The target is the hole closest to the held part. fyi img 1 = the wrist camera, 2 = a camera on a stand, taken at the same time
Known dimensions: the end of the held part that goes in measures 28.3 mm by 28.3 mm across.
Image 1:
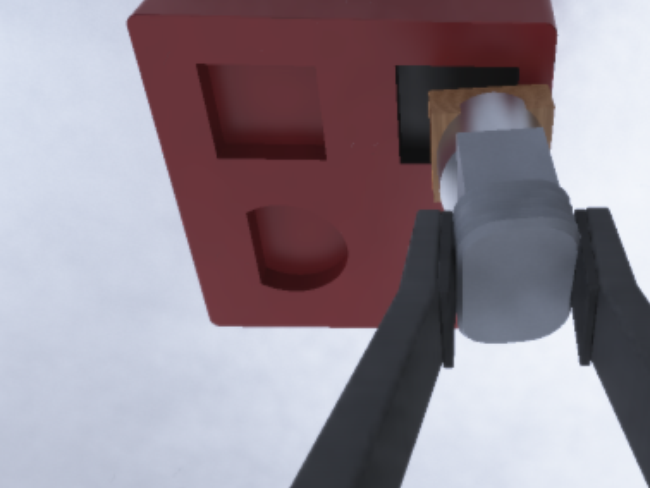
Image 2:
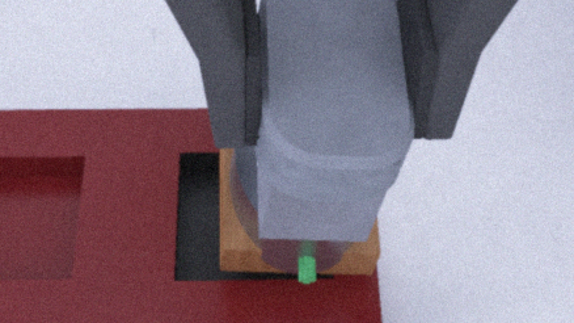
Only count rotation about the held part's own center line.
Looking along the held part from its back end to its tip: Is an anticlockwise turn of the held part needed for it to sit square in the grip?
Yes
